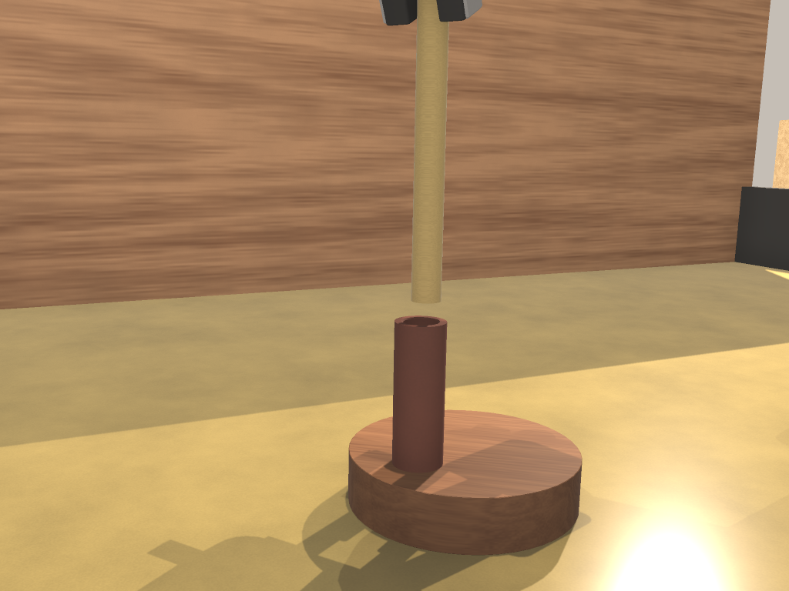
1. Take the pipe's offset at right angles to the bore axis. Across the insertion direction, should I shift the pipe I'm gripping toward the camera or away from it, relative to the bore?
I should shift it toward the camera.
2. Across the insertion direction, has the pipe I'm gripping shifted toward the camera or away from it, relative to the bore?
It has shifted away from the camera.
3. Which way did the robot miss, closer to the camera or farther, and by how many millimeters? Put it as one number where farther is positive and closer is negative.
+3.9 mm
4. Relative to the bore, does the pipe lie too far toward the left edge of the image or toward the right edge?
It lies too far toward the right edge.
